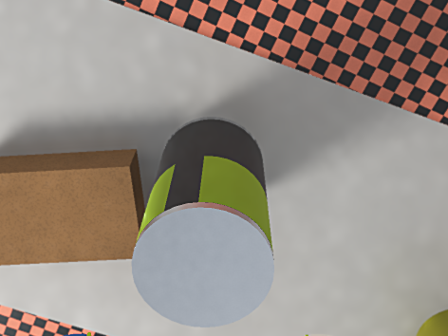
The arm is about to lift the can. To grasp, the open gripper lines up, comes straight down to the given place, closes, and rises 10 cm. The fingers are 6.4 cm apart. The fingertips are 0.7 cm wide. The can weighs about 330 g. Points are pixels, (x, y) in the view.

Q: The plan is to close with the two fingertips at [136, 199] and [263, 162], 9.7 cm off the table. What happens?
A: It slips out as the fingers close.
